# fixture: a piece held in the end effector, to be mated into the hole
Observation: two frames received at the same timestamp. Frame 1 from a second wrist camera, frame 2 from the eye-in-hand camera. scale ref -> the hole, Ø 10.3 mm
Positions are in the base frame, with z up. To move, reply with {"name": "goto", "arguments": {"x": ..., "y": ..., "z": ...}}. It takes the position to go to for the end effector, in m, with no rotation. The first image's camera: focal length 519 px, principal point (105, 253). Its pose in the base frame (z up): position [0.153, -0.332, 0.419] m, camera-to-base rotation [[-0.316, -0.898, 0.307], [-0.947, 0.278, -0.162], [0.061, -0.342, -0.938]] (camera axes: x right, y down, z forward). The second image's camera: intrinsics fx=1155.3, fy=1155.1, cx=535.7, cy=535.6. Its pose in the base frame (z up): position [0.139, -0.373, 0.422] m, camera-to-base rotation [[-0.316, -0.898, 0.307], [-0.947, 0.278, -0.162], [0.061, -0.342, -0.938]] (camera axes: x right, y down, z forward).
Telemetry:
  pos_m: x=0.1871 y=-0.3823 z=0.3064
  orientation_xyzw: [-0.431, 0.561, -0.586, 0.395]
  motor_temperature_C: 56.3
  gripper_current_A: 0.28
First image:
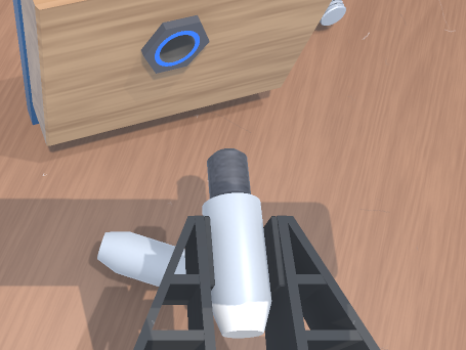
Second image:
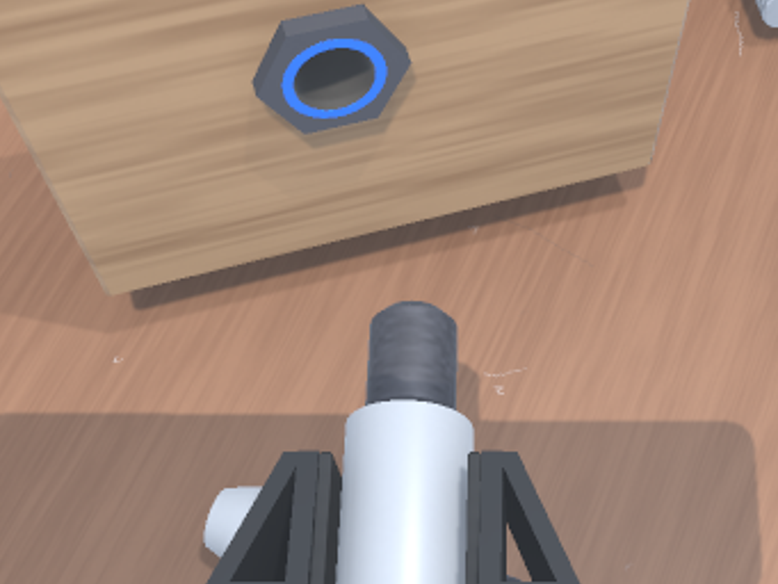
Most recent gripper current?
0.28 A
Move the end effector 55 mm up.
{"name": "goto", "arguments": {"x": 0.1871, "y": -0.3823, "z": 0.3614}}
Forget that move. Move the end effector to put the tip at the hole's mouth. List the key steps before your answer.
Now at x=0.1871 y=-0.3823 z=0.3064
Move by x=0.0347 y=-0.0001 z=-0.0002
x: 0.1871 + 0.0347 = 0.2218
y: -0.3823 - 0.0001 = -0.3824
z: 0.3064 - 0.0002 = 0.3062
=> {"name": "goto", "arguments": {"x": 0.2218, "y": -0.3824, "z": 0.3062}}
